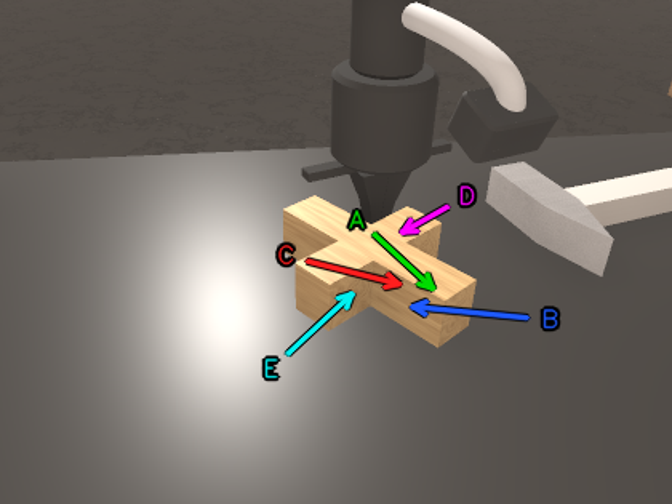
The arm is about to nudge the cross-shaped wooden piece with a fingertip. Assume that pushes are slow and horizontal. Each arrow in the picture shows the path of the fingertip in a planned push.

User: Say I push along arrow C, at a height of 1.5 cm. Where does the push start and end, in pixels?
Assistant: From [308, 261] to [399, 284]

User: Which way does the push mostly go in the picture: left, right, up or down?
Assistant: right

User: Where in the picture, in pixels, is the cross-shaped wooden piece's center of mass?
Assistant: [370, 264]

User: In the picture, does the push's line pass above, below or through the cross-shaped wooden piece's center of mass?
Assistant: Below it

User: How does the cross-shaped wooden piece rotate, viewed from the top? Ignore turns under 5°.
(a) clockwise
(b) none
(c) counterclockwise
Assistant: c
